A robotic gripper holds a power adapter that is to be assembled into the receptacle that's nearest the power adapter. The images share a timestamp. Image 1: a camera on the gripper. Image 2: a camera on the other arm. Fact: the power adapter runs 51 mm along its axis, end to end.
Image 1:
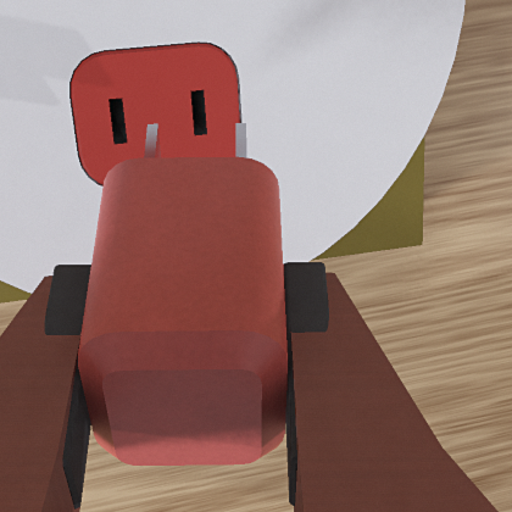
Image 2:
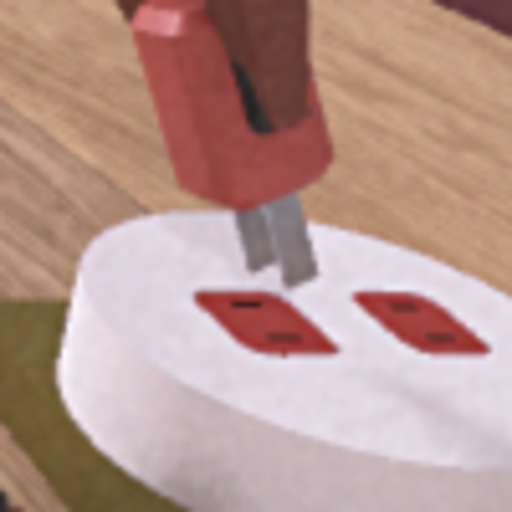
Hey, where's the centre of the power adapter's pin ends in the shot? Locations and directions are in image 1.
(198, 140)

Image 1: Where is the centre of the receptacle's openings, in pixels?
(158, 117)

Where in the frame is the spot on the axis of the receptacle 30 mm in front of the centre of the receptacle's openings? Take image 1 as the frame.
(193, 158)

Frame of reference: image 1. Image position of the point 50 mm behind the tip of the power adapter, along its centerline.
(185, 410)

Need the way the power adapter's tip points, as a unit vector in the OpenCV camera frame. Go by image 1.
[-0.01, -0.75, 0.66]

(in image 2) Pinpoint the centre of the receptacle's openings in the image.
(265, 321)

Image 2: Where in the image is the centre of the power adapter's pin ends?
(283, 275)

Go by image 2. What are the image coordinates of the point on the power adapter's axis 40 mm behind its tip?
(223, 57)

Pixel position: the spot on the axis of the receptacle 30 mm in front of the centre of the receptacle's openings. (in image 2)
(306, 165)

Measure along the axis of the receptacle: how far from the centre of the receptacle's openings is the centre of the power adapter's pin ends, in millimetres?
11.1 mm

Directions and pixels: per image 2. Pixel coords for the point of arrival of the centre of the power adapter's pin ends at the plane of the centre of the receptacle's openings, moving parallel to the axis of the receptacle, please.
(268, 332)

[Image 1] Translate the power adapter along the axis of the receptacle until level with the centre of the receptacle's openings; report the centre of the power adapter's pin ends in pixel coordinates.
(185, 126)

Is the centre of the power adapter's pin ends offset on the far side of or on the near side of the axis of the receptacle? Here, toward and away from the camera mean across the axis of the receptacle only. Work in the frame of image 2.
Near side

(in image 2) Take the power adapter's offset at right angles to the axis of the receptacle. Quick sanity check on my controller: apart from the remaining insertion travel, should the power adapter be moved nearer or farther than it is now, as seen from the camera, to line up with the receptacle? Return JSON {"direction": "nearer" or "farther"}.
{"direction": "farther"}

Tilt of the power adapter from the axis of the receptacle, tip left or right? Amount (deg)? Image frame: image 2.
Right, 27 degrees

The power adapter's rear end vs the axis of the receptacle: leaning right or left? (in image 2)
Left

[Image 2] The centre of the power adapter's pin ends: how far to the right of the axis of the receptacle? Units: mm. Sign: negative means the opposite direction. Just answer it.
0.9

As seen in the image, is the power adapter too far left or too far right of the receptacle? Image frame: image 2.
Too far right
